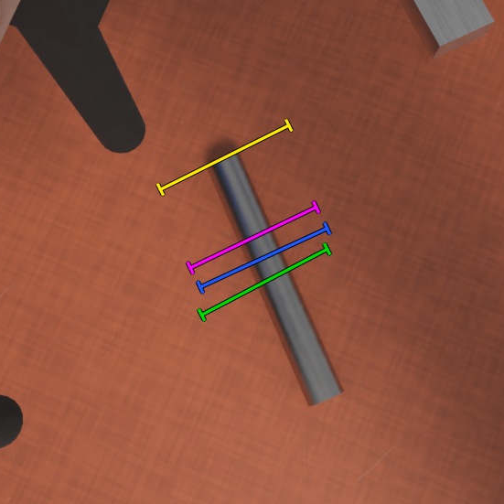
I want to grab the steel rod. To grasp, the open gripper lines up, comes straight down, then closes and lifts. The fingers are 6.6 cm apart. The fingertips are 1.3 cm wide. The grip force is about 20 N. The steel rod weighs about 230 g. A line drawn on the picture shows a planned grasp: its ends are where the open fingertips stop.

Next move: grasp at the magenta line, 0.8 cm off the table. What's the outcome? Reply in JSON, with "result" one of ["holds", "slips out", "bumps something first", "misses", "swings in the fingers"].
{"result": "holds"}
